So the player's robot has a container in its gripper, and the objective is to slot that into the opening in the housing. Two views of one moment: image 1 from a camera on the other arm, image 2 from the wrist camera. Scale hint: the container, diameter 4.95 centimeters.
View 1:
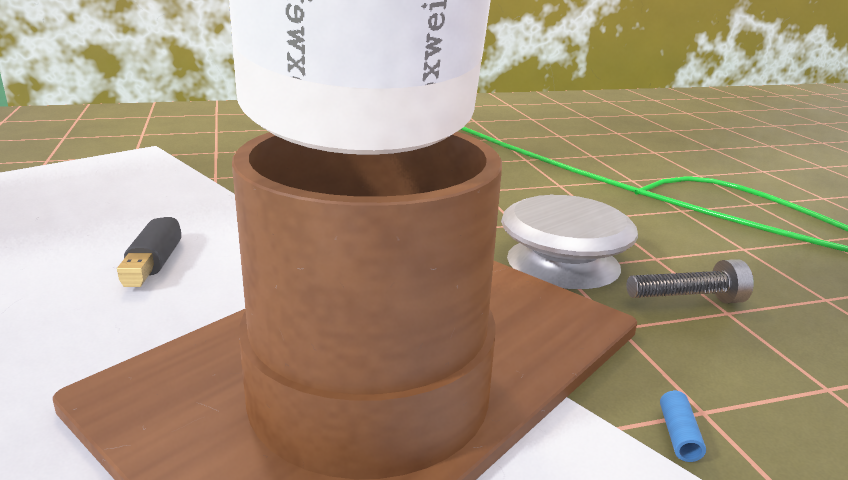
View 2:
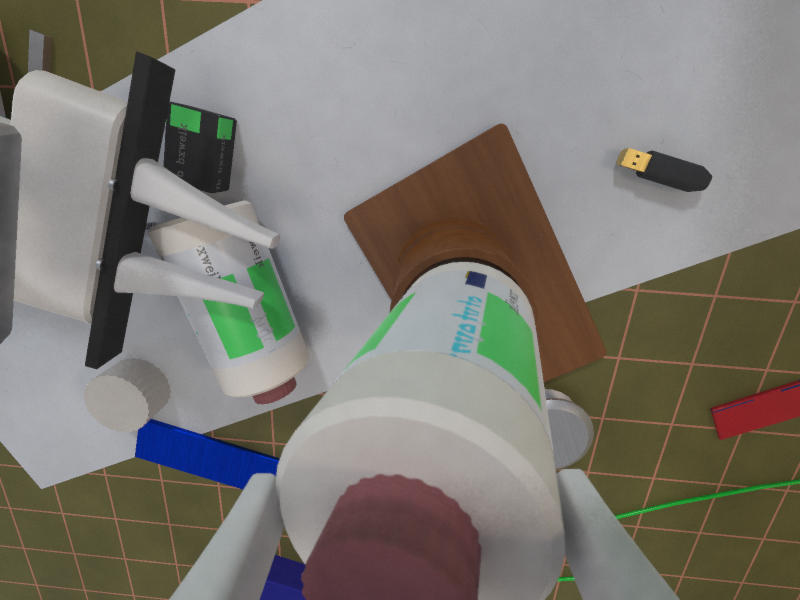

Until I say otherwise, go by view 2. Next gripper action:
Swing the container's rear end 10.5 degrees to the right and 3.1 degrees further from the camera, pivoting on its leading end. Shift the container 2.5 mm further from the camera. Then guide it straight in.
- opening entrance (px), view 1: (369, 153)
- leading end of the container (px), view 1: (357, 103)
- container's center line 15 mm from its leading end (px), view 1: (360, 33)
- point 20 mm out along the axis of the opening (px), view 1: (369, 61)
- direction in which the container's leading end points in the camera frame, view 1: [-0.09, 0.81, 0.57]
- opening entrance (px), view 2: (462, 320)
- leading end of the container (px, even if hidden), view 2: (464, 325)
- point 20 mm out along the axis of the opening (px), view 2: (466, 341)
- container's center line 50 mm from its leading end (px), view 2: (444, 397)
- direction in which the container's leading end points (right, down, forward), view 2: [0.25, -0.32, 0.91]
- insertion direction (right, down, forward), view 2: [0.06, -0.33, 0.94]
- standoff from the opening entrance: 11.4 mm
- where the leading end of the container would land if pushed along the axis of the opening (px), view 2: (462, 314)
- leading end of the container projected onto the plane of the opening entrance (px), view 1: (358, 154)
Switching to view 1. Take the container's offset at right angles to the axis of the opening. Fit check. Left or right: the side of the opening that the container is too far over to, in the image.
Left
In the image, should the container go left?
No
